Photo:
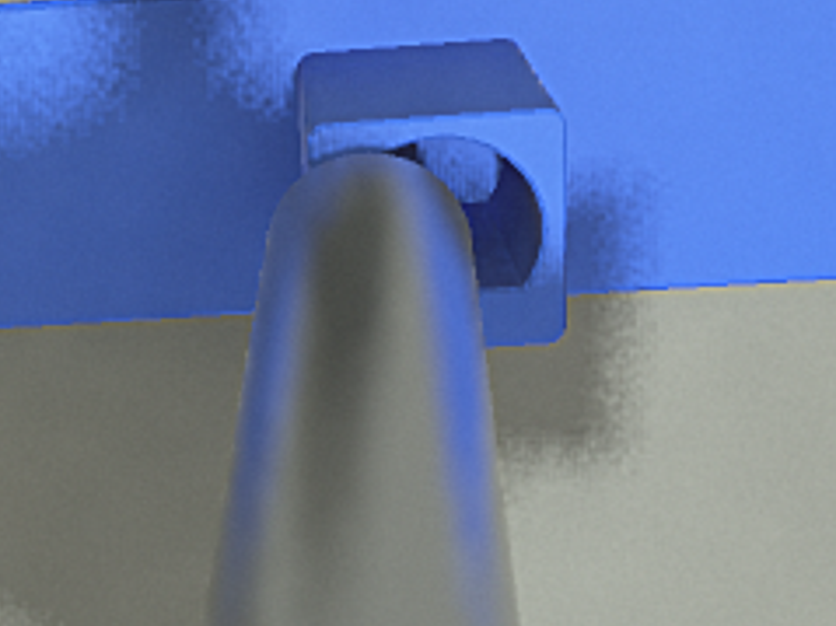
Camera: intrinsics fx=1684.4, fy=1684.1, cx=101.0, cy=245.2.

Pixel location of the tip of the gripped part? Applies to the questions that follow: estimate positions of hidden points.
[368, 245]
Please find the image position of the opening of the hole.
[439, 237]
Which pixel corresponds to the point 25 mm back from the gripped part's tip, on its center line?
[365, 356]
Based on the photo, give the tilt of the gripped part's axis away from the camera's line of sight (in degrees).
22
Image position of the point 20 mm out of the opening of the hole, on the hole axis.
[466, 318]
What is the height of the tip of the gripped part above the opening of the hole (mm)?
2.6
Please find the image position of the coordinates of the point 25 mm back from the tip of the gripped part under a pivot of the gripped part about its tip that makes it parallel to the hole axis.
[391, 352]
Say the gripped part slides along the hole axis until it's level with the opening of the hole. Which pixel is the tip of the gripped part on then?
[366, 235]
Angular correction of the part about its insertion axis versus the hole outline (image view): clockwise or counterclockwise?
counterclockwise
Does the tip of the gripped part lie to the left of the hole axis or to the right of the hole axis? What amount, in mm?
6.8 mm left
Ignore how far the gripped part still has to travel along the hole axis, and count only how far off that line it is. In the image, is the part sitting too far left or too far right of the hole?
Left
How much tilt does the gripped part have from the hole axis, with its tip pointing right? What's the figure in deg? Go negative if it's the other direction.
5
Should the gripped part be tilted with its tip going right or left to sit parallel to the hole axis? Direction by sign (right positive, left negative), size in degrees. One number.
-5
